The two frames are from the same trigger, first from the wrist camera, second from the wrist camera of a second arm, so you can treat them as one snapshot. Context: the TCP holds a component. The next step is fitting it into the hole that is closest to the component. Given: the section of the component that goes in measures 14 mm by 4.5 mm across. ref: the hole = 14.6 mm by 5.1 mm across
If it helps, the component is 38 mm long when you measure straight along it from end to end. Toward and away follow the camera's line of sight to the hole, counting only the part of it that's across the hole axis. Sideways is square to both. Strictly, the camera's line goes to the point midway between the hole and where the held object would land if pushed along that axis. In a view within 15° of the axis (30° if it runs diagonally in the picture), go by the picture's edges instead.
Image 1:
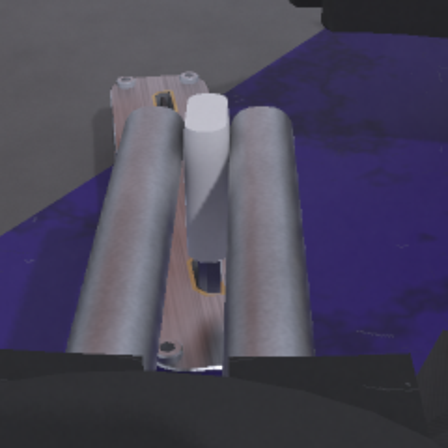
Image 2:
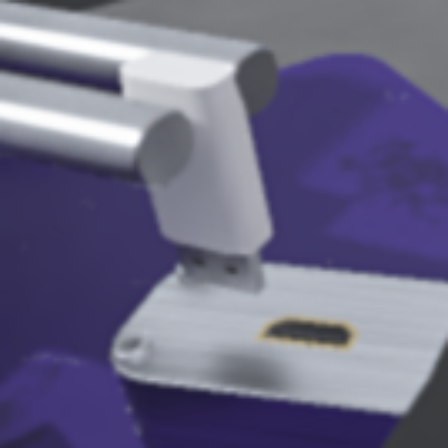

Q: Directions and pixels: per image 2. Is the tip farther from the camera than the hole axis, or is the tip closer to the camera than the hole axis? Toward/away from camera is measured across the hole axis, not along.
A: farther
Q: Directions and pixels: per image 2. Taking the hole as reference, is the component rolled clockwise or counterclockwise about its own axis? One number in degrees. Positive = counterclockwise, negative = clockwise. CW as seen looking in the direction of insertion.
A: -10
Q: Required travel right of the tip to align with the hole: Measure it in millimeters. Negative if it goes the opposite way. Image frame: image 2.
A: +10.4
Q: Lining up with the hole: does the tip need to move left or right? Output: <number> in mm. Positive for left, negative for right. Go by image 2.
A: -10.4
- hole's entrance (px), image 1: (205, 273)
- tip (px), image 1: (211, 274)
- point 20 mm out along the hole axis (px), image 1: (202, 198)
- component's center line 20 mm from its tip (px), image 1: (208, 191)
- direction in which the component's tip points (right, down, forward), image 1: [0.01, 0.94, 0.34]
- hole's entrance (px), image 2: (310, 332)
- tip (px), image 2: (229, 279)
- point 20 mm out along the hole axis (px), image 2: (288, 231)
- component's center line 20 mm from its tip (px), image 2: (201, 174)
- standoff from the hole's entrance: 8.9 mm
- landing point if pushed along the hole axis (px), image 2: (240, 322)
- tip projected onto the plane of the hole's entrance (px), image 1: (211, 307)
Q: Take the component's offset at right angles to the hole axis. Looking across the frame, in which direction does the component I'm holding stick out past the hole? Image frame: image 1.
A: To the right.
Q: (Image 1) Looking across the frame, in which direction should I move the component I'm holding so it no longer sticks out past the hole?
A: To the left.
